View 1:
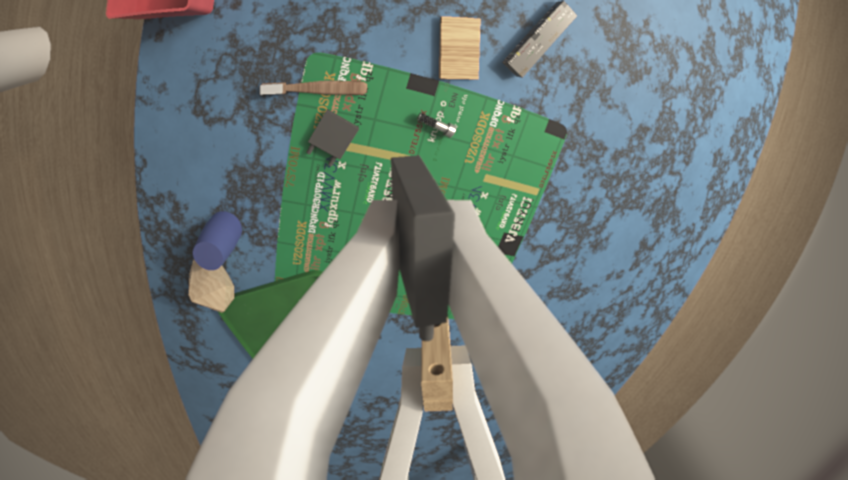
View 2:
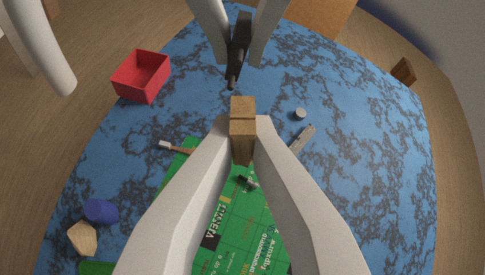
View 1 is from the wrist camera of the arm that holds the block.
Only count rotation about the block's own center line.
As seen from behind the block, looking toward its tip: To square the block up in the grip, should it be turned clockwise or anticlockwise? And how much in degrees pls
Clockwise, 13 deg
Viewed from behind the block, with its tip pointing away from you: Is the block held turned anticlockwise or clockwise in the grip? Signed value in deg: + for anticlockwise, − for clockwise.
13
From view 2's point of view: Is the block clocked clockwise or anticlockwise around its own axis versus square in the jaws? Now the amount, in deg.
Clockwise, 13 deg
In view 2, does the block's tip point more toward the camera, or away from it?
Toward
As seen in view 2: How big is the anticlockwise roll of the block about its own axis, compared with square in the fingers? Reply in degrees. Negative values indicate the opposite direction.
-13
